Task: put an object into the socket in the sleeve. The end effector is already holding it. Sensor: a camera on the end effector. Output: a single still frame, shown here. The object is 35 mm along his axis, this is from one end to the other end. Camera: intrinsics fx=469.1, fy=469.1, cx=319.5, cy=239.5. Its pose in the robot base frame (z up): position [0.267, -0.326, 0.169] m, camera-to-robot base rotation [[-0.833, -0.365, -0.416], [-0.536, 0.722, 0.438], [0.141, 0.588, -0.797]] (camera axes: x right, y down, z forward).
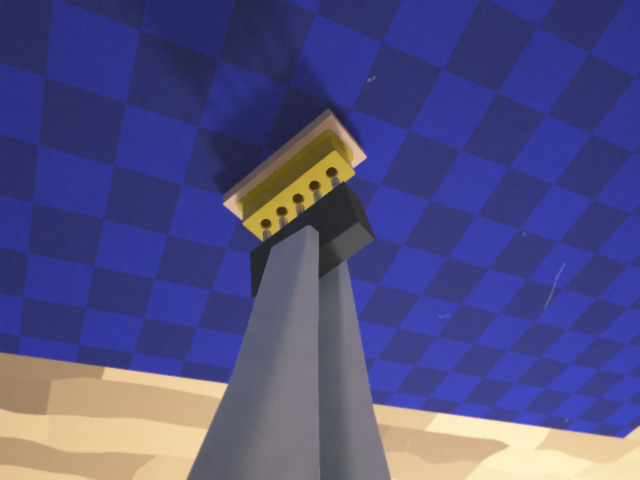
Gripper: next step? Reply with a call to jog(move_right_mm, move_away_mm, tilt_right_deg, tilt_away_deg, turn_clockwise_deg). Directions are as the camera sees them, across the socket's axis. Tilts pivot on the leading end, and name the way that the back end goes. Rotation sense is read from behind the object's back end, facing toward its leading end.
jog(-0.1, 0.3, 0, 0, 0)

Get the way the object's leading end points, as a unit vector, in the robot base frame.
[0.00, 0.00, -1.00]

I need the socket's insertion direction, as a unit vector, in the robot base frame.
[0.00, 0.00, -1.00]

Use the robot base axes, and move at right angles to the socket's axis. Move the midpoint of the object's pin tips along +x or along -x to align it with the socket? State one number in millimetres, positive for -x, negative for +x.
0.1
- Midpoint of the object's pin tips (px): (299, 207)
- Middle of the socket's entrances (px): (297, 198)
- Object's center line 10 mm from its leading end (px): (303, 222)
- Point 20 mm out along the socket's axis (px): (304, 229)
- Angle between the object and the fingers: 10°

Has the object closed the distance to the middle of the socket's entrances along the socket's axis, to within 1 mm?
No
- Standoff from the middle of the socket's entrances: 6.4 mm
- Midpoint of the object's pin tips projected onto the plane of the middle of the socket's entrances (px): (298, 198)
